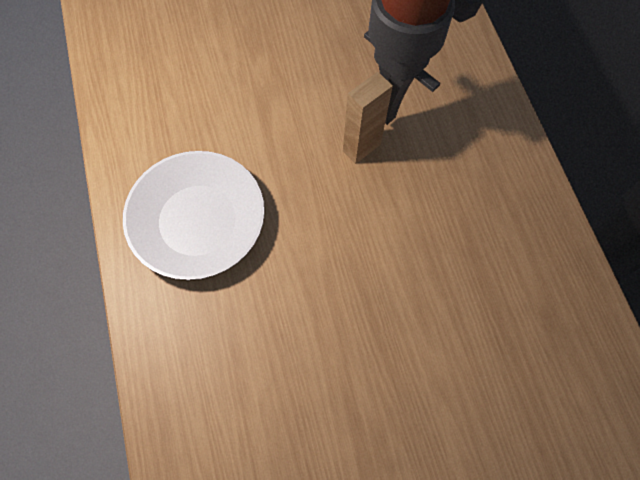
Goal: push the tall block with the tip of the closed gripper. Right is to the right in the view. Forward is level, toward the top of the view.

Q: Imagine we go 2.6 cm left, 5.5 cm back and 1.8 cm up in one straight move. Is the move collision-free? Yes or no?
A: No
